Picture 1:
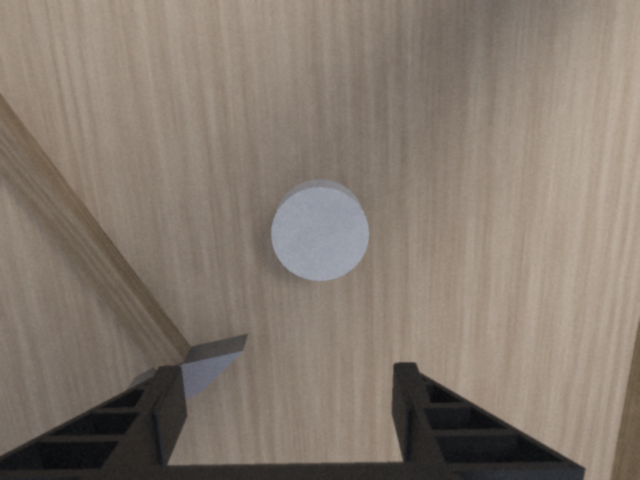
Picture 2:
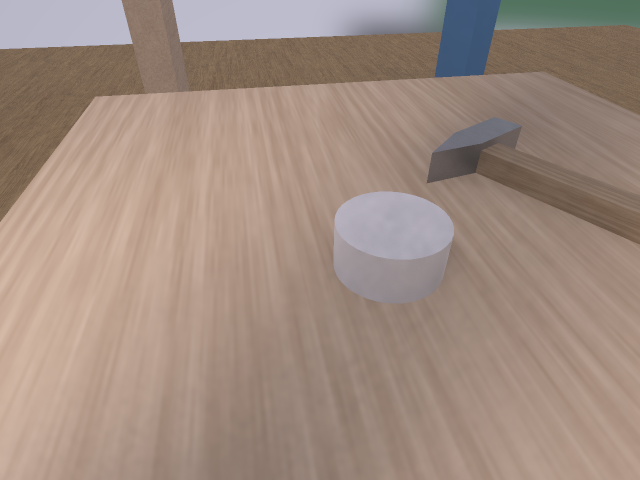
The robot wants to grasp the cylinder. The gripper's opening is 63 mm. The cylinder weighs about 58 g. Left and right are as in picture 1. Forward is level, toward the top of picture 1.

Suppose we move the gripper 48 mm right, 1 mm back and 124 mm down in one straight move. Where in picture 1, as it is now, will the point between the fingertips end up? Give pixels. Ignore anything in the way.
(387, 257)

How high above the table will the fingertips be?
33 mm

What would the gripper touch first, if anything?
Nothing

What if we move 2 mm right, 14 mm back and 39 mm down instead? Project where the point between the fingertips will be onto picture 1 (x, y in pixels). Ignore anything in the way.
(300, 360)
